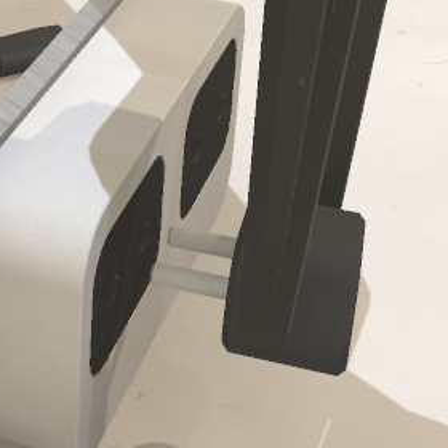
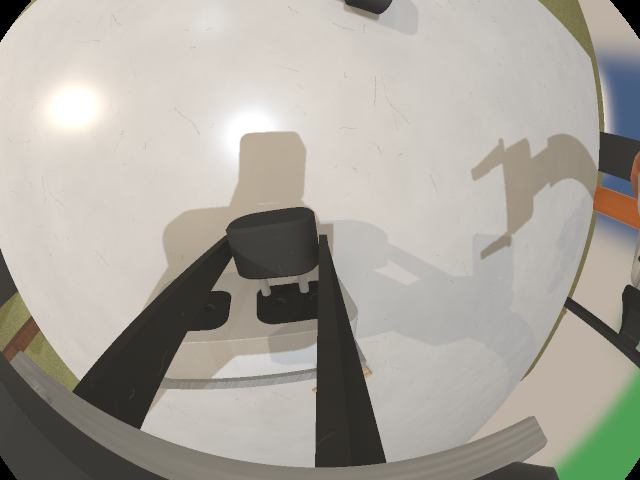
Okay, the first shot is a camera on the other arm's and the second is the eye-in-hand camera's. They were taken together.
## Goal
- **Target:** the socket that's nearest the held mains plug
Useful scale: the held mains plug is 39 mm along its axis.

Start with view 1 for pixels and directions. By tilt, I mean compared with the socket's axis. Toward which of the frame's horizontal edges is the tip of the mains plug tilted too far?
Toward the bottom edge
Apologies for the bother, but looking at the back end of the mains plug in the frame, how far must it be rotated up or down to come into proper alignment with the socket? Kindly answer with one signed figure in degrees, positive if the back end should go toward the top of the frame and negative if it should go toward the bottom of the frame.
-4°
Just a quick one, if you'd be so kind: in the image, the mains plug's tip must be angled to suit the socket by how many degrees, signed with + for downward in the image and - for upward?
-4°
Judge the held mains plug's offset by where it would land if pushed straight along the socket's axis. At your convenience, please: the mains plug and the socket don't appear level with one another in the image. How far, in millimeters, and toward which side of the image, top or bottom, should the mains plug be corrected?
Toward the bottom, 3.5 mm
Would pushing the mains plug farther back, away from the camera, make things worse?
Yes
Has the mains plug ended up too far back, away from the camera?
Yes
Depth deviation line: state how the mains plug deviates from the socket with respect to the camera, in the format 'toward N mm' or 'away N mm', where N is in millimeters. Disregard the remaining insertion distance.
away 4.7 mm
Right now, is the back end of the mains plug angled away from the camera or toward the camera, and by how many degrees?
Away from the camera, 6 degrees
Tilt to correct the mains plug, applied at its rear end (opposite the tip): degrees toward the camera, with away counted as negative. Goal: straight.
6°
